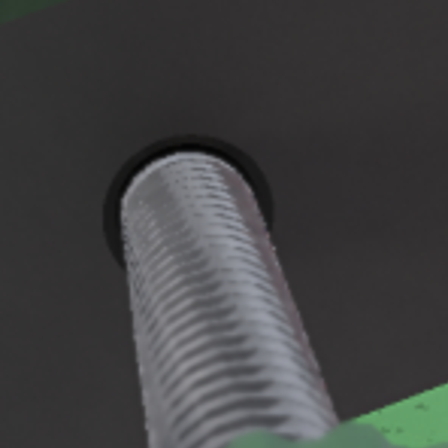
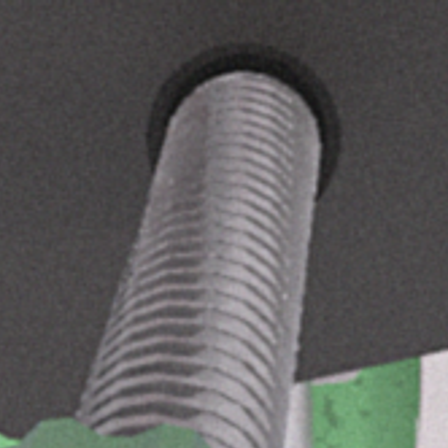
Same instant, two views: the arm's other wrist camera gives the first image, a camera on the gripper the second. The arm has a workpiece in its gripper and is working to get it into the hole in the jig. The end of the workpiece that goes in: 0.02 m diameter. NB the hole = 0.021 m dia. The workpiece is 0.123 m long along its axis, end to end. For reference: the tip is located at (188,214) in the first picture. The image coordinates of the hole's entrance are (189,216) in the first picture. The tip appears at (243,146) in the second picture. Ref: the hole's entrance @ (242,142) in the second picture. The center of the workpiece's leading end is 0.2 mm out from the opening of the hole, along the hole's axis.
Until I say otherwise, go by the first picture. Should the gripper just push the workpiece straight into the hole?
Yes. It's lined up and straight, so slide it straight in.
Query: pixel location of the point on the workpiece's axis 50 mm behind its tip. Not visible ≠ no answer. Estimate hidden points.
(227,373)
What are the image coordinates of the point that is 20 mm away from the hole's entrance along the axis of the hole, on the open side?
(203,271)
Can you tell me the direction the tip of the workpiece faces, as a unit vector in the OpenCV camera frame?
[-0.18, -0.32, 0.93]
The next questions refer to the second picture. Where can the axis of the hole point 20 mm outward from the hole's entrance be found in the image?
(227,208)
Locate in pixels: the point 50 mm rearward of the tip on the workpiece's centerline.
(201,337)
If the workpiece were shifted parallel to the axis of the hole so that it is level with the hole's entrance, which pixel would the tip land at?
(243,145)
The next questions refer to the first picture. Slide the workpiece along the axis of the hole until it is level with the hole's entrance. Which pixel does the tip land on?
(187,213)
